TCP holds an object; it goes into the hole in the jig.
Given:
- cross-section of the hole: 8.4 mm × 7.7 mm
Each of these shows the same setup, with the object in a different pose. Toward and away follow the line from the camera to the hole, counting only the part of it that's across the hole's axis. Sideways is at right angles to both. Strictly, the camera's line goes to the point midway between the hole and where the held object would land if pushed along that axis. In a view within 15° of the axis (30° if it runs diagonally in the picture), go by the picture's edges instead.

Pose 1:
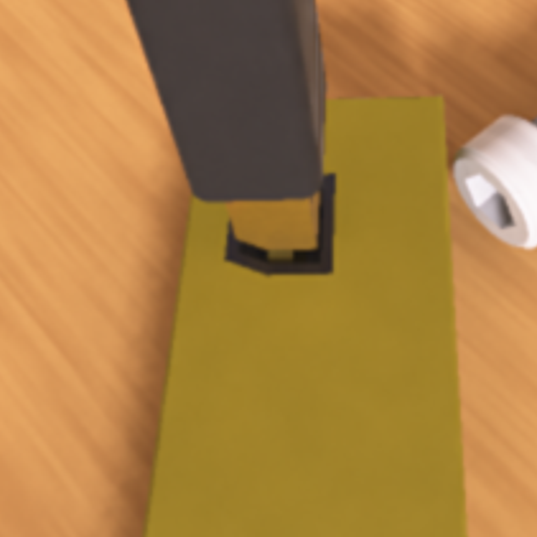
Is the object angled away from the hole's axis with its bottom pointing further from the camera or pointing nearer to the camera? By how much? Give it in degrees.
0°
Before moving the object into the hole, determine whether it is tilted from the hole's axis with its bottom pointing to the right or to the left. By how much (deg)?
0°
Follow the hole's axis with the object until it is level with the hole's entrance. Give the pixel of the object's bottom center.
[281, 223]
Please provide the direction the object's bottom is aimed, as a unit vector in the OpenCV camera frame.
[0.03, 0.65, 0.76]

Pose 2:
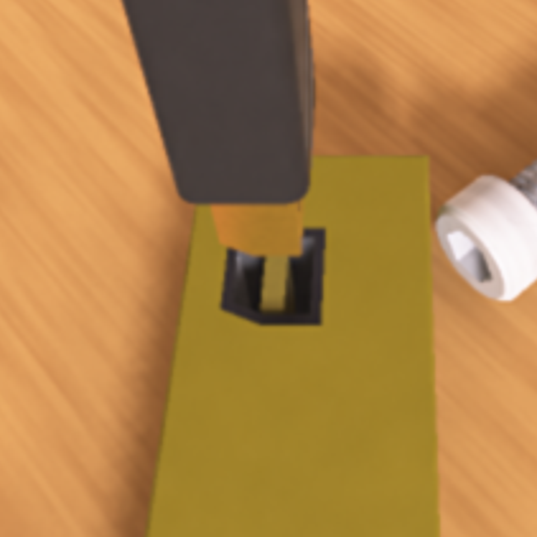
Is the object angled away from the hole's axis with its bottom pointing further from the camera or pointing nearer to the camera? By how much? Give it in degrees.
0°
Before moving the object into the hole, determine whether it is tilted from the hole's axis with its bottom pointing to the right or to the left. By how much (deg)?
0°
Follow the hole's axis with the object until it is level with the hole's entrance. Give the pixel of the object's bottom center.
[273, 275]
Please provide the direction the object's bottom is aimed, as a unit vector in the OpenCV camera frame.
[0.00, 0.66, 0.75]

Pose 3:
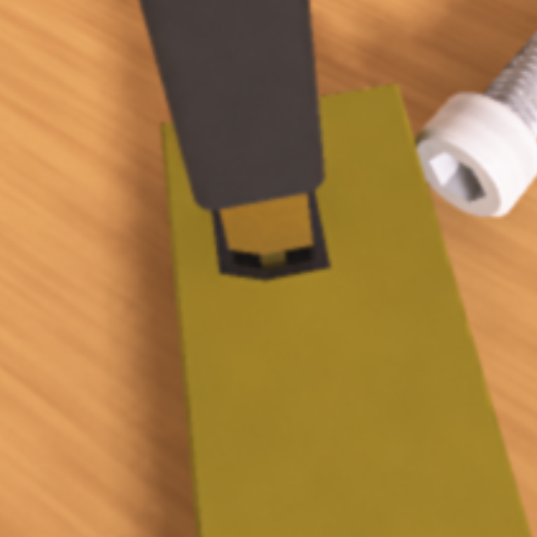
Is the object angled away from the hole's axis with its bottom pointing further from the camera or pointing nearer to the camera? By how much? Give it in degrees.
0°
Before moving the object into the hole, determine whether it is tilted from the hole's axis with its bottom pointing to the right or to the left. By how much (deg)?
0°
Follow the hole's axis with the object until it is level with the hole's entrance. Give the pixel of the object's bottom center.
[268, 228]
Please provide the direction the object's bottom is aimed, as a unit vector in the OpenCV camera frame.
[0.00, 0.66, 0.75]

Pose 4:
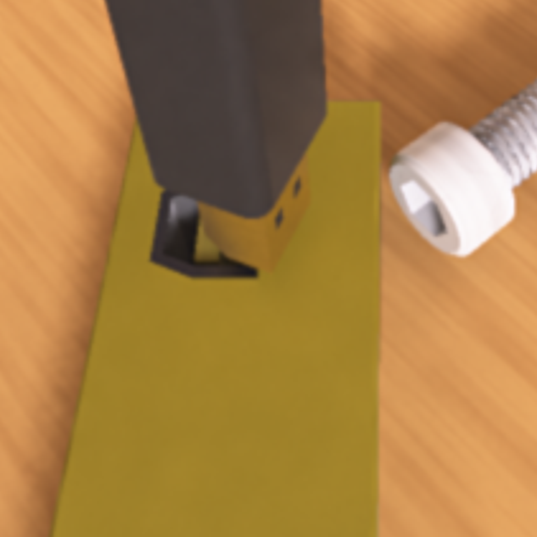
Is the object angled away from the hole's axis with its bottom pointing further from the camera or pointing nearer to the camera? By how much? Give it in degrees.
Nearer, 2°
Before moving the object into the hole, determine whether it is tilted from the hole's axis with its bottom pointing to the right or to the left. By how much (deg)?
Left, 1°
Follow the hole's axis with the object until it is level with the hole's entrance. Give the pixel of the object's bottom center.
[257, 234]
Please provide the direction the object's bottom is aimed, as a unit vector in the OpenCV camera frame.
[-0.01, 0.68, 0.73]

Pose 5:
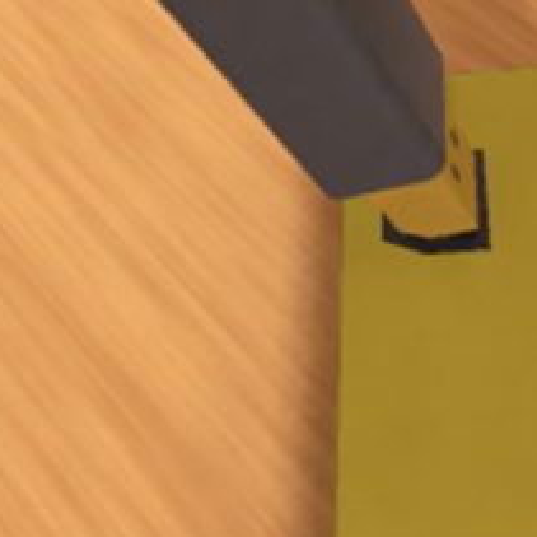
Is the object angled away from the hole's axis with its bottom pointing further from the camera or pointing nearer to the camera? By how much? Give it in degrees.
Nearer, 6°
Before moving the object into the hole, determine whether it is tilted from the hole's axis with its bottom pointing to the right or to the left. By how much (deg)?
Right, 13°
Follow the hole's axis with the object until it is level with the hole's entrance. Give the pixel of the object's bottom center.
[442, 217]
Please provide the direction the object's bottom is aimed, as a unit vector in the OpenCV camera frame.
[0.38, 0.60, 0.70]

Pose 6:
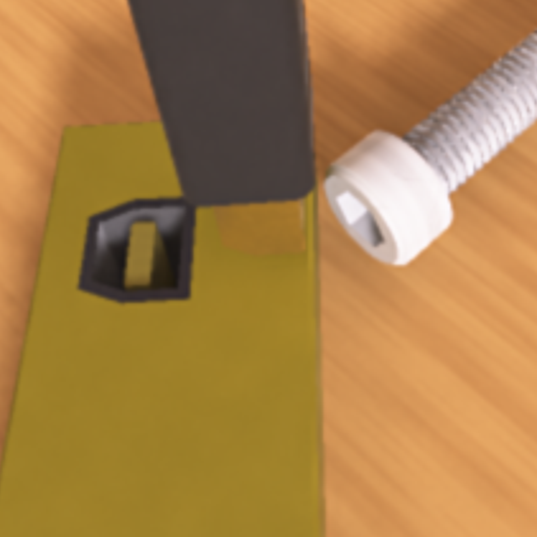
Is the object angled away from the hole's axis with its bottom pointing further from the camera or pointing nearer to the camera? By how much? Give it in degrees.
0°
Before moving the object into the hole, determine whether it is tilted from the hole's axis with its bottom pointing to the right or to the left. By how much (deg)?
0°
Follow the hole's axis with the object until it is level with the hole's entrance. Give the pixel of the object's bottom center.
[265, 223]
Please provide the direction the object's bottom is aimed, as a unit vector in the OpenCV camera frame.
[0.00, 0.66, 0.75]

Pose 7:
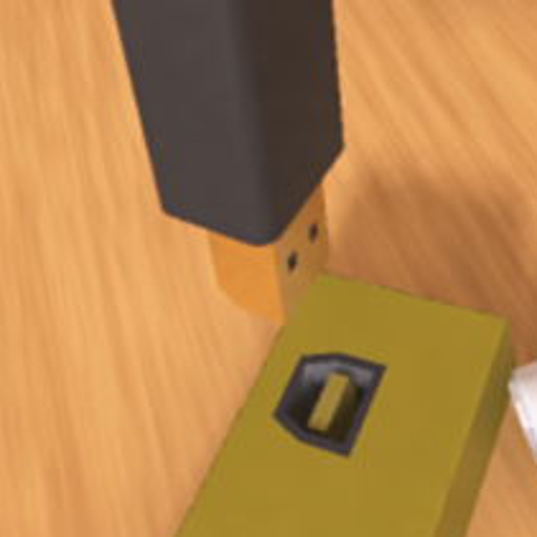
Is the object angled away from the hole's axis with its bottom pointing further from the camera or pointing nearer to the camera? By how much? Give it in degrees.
Nearer, 2°
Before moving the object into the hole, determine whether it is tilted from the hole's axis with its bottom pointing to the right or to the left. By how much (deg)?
Left, 10°
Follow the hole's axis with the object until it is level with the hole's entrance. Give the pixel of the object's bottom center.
[339, 425]
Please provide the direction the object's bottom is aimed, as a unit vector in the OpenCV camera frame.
[0.03, 0.80, 0.60]

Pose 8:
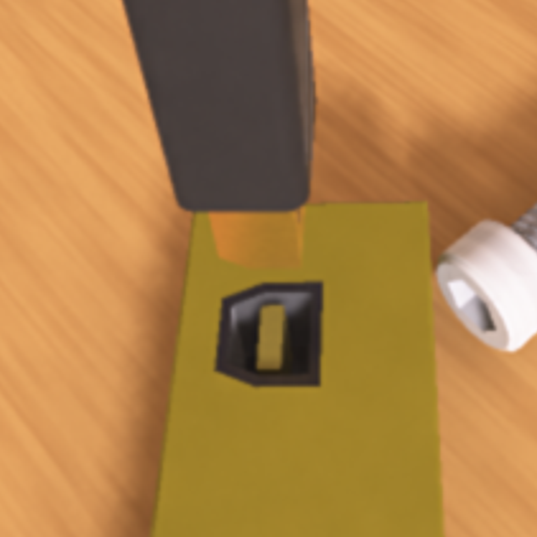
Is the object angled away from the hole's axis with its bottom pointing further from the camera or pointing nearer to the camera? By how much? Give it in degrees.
Nearer, 2°
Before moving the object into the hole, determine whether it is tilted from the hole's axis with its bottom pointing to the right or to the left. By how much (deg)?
0°
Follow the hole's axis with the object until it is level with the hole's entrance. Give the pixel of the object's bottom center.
[274, 290]
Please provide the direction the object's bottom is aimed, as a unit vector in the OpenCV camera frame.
[0.00, 0.70, 0.72]
